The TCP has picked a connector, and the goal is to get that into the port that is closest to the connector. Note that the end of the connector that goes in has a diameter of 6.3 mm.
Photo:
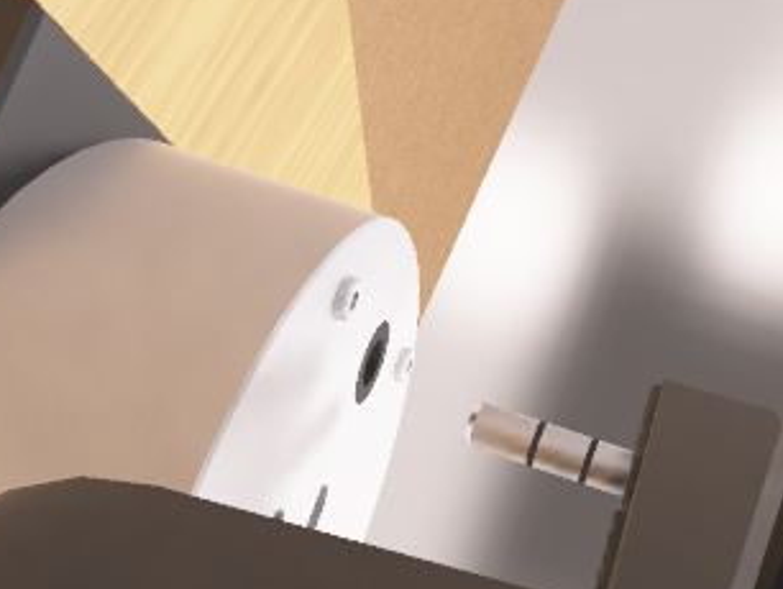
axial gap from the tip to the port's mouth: 15.4 mm
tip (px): (470, 421)
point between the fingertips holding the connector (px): (690, 485)
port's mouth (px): (372, 362)
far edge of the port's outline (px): (377, 364)
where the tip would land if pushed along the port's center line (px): (362, 386)
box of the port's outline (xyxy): [362, 338, 382, 386]
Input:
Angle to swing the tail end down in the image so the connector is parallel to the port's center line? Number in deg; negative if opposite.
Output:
-1
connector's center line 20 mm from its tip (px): (609, 468)
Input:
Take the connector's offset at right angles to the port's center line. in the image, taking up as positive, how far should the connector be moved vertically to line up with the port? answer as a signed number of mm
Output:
+3.6 mm
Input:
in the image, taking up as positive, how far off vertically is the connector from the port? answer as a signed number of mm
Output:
-3.6 mm
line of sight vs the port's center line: 77°
